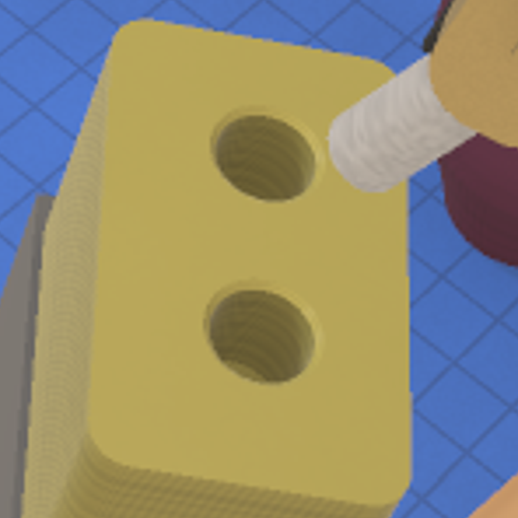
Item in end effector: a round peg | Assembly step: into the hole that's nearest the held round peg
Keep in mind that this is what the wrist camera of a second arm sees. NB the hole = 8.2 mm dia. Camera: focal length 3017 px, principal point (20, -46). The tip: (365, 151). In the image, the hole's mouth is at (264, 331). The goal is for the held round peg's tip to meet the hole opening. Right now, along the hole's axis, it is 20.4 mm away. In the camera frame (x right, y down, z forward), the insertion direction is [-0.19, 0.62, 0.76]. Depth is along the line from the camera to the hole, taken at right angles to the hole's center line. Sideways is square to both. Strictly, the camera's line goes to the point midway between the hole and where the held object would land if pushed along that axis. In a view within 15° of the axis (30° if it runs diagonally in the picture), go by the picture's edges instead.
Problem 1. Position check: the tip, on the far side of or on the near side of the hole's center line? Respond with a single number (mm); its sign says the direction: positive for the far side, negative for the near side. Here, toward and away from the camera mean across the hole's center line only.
+3.4
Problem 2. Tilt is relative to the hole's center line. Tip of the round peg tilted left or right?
Left
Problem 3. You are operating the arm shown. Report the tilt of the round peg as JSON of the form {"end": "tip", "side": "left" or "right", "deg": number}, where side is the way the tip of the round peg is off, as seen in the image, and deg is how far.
{"end": "tip", "side": "left", "deg": 20}
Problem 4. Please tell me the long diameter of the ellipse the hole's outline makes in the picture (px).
110 px
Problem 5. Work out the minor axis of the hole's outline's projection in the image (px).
89 px
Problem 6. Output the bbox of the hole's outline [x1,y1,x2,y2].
[211, 285, 316, 379]
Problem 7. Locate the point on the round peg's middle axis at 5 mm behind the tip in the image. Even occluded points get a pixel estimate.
(406, 124)
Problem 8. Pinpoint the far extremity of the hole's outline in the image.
(283, 292)
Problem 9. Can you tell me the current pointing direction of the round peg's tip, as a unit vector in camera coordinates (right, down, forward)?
[-0.48, 0.43, 0.77]
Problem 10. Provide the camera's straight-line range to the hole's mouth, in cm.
22.9 cm
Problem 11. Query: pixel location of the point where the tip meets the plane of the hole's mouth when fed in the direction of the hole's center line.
(290, 304)
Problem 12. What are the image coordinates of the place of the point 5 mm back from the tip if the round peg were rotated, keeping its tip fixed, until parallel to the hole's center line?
(385, 110)
